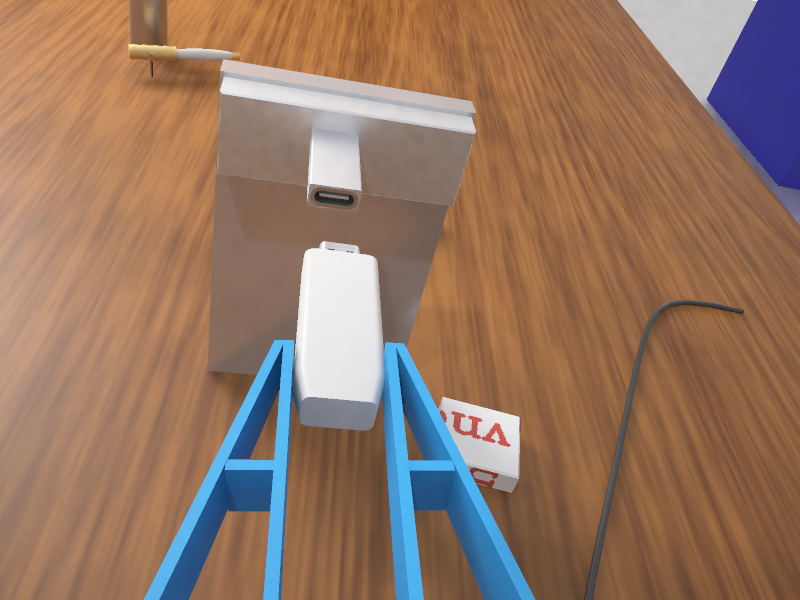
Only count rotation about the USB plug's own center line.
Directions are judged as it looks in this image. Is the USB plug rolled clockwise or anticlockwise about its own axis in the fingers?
Clockwise
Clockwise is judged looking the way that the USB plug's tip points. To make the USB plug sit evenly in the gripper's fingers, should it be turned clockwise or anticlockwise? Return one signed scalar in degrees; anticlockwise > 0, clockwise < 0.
5
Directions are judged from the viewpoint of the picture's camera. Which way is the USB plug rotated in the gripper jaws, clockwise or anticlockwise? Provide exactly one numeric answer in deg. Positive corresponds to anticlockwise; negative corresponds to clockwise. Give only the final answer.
-5
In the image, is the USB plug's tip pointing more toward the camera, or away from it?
Away
